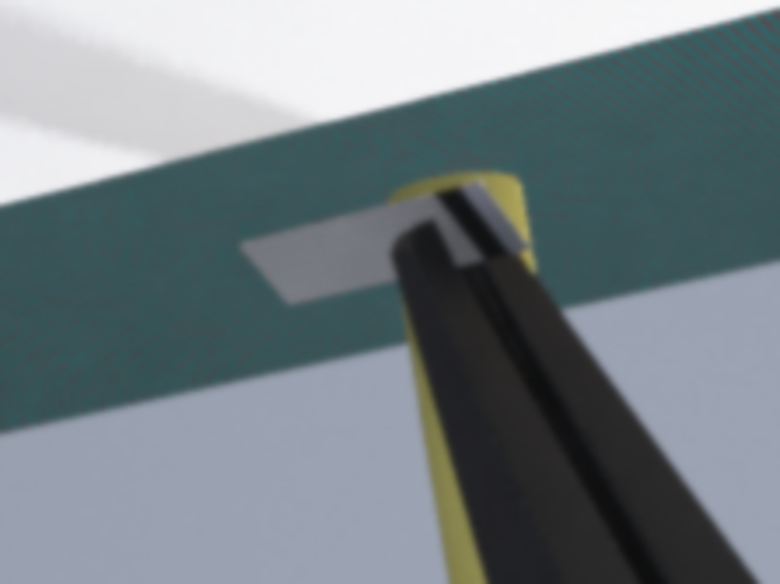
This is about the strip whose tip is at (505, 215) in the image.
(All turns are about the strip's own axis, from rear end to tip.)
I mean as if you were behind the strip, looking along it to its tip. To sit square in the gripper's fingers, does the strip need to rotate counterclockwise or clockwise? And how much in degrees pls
16 deg counterclockwise
